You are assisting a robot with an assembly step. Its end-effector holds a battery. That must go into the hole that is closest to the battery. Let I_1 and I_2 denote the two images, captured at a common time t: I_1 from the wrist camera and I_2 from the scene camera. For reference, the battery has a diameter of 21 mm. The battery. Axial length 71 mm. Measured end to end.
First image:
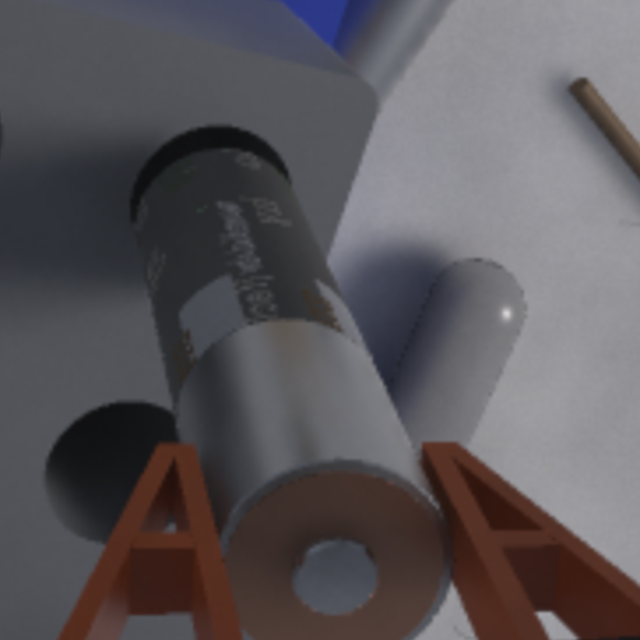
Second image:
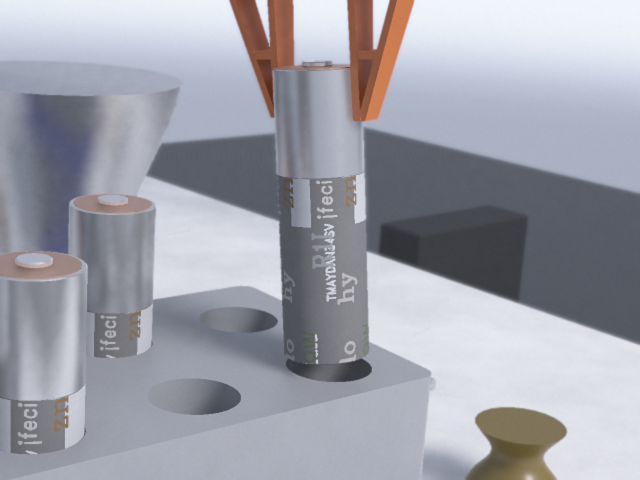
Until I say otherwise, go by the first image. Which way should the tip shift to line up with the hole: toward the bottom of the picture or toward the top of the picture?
up
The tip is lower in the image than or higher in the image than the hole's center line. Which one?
lower
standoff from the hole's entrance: 3.7 mm
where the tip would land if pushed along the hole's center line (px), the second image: x=325, y=367
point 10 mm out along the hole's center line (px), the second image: x=331, y=327
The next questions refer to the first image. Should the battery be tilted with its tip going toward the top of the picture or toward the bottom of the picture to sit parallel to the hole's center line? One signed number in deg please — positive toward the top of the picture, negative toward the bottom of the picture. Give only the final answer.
-0.5
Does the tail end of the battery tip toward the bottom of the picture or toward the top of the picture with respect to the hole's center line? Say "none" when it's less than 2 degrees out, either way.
none
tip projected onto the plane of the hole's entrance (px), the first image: x=210, y=213
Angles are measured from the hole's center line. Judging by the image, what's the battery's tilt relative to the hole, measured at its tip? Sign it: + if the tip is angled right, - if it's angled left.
6.7°
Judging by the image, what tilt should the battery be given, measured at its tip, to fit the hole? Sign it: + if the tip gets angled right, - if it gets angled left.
-6.7°
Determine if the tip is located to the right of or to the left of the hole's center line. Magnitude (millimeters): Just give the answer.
left, 0.1 mm
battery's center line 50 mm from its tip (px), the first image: x=290, y=441
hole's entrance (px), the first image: x=211, y=204
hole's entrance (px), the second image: x=329, y=365
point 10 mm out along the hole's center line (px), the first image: x=232, y=236
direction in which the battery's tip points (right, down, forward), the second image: [0.03, 0.98, 0.20]
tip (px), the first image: x=218, y=225
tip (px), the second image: x=326, y=353
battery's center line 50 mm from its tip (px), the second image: x=319, y=151
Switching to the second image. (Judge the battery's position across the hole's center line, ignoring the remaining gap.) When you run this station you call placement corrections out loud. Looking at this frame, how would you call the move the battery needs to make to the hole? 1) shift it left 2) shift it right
2
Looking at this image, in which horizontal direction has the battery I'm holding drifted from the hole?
To the left.
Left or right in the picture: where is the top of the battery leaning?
Left
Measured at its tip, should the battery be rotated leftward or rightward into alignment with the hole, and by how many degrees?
Leftward, 5.9°
